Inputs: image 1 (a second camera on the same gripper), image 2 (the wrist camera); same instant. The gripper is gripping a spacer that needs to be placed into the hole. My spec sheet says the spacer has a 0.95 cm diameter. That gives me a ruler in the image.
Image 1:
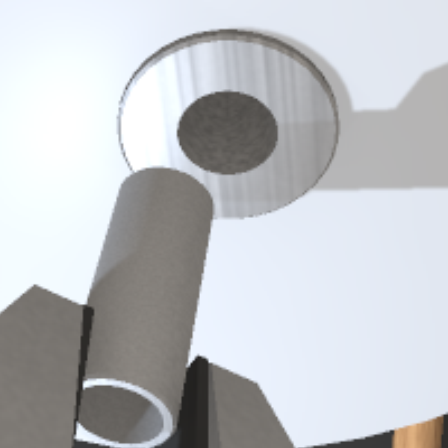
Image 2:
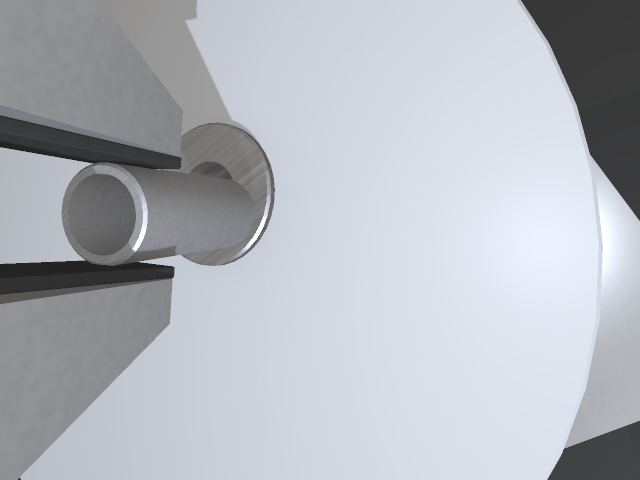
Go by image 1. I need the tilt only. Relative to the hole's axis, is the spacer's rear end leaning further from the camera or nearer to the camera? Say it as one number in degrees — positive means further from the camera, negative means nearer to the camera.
7

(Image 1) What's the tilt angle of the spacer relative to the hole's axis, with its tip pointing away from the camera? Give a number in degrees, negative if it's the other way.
-7

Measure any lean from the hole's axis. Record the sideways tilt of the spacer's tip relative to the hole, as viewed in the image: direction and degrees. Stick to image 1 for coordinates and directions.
Right, 7°

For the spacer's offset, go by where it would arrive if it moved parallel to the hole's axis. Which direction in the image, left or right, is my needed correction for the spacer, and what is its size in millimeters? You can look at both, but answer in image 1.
Right, 5.9 mm

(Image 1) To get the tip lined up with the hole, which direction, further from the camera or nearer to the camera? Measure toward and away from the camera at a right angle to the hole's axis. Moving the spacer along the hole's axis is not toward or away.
nearer

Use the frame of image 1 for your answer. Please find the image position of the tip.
(165,203)

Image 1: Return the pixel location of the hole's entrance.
(227,133)

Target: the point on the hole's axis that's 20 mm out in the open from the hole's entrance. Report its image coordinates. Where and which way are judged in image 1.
(230,275)

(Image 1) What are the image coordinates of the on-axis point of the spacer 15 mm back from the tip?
(136,330)

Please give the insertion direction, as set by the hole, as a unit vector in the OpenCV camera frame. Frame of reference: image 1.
[0.07, -0.44, 0.89]

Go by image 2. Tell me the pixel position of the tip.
(222,213)

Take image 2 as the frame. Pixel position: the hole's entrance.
(207,193)

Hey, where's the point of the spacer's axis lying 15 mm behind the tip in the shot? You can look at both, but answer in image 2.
(155,214)

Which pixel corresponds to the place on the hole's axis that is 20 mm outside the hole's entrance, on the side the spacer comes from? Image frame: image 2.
(96,177)

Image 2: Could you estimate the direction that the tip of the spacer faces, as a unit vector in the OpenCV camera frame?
[0.29, -0.05, 0.96]

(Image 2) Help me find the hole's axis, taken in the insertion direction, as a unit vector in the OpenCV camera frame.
[0.43, 0.01, 0.90]

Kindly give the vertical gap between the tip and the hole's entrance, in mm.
5.2

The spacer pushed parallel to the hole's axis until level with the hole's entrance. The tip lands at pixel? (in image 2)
(244,215)

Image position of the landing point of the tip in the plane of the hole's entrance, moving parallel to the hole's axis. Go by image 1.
(168,170)

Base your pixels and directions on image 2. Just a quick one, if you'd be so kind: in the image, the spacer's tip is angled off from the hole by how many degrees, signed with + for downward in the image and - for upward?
-3°
